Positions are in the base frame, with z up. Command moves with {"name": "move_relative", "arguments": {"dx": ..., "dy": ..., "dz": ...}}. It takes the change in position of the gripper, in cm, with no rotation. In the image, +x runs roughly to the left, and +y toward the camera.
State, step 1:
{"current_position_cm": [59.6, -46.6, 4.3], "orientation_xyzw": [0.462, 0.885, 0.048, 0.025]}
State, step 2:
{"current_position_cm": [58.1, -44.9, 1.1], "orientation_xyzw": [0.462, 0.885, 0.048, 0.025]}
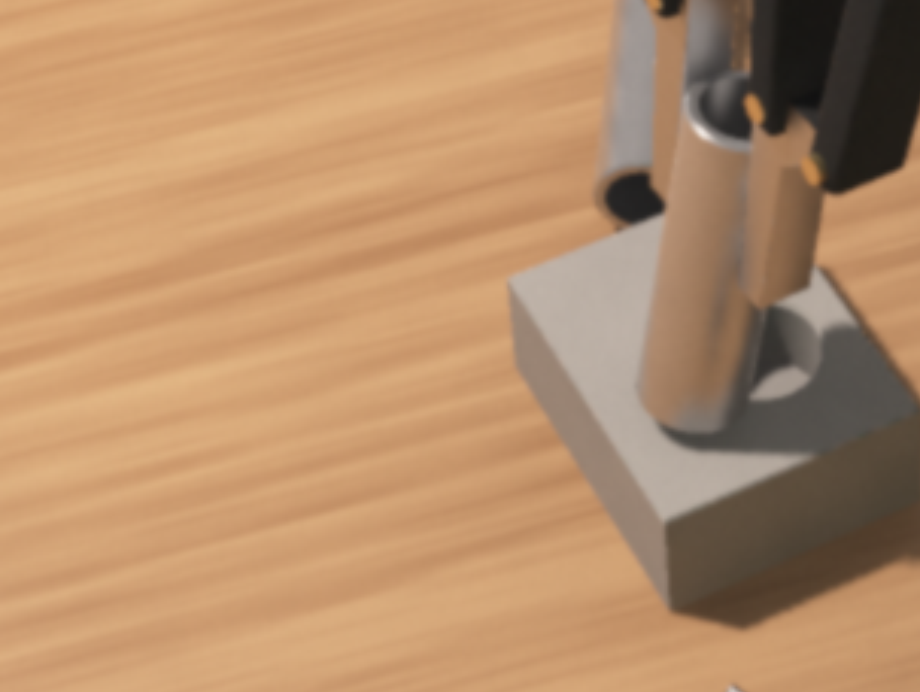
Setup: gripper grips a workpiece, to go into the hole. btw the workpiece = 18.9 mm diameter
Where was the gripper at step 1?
[59.6, -46.6, 4.3]
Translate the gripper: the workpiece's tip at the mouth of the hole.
{"name": "move_relative", "arguments": {"dx": -1.1, "dy": -1.2, "dz": -0.3}}
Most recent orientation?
[0.462, 0.885, 0.048, 0.025]
